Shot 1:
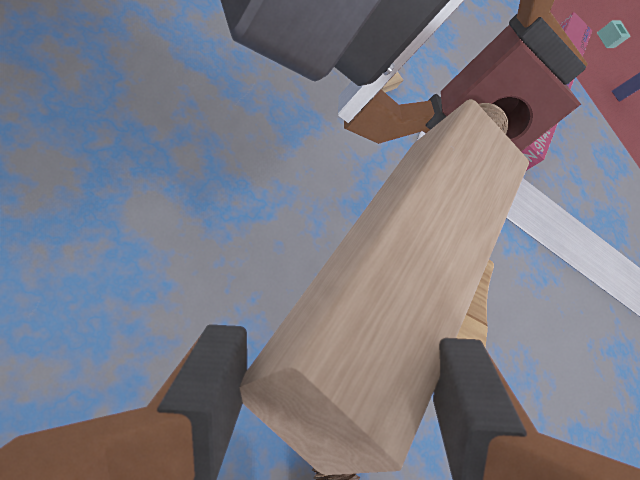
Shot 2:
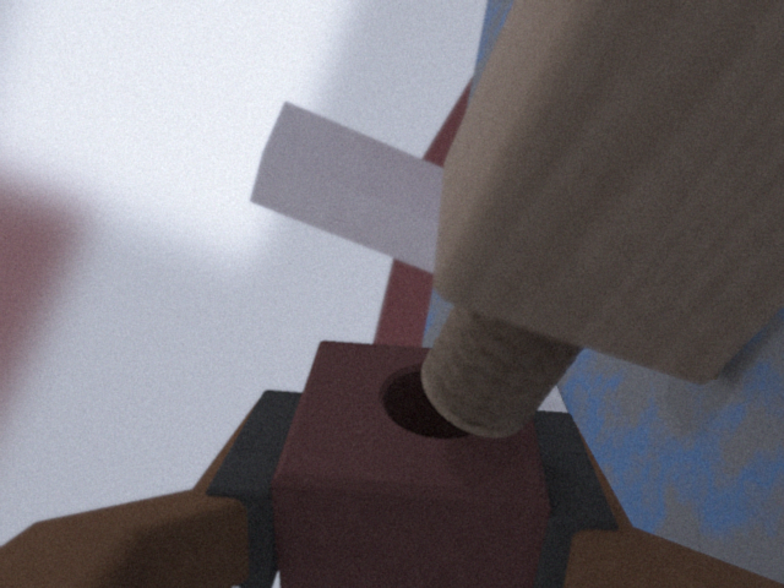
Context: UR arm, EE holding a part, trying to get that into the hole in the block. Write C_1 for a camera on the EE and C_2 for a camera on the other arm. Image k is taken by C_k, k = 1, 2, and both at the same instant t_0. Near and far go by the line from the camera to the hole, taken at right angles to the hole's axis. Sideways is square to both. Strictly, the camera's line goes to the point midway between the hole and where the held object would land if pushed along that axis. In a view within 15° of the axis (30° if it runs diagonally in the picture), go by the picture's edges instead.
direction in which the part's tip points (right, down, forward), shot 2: [-0.31, 0.72, 0.62]

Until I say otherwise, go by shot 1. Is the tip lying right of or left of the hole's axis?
left
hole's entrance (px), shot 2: [439, 397]
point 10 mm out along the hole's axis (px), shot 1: [510, 130]
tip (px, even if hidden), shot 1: [485, 122]
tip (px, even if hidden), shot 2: [475, 390]
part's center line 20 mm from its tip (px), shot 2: [545, 279]
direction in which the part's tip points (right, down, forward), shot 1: [0.48, -0.60, 0.64]
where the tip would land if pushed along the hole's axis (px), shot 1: [483, 115]
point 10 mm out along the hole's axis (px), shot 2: [444, 341]

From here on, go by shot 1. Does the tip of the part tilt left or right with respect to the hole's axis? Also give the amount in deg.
20° right
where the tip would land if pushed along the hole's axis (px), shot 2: [469, 432]

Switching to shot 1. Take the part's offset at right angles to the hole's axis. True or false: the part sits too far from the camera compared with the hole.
False

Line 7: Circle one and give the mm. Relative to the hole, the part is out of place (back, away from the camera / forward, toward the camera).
Forward, toward the camera, 5.0 mm
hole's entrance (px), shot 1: [506, 120]

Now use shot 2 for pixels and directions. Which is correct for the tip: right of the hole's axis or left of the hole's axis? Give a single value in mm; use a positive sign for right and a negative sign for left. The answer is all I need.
4.9
